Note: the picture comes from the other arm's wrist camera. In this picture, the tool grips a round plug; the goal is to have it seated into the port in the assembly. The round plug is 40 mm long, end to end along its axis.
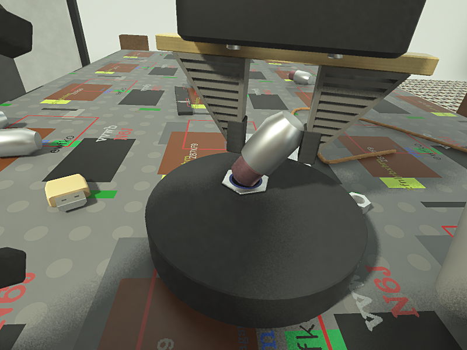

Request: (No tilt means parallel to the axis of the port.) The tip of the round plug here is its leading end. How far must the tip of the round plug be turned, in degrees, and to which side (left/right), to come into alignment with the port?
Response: 31 degrees, right

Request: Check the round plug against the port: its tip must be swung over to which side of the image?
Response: Right

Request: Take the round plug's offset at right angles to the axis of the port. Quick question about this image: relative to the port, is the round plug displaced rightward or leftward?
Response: It's displaced leftward.

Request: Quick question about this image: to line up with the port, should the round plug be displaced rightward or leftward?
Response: It should be displaced rightward.

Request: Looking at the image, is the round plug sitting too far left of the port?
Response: Yes

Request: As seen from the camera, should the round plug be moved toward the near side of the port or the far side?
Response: far

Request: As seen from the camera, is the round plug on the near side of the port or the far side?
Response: near

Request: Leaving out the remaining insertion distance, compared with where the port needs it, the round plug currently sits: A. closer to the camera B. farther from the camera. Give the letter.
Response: A

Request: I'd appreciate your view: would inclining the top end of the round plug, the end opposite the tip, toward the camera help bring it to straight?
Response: No

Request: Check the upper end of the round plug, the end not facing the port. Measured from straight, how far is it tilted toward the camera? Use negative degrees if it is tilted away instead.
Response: 6°

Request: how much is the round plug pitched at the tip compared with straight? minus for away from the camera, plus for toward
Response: -6°
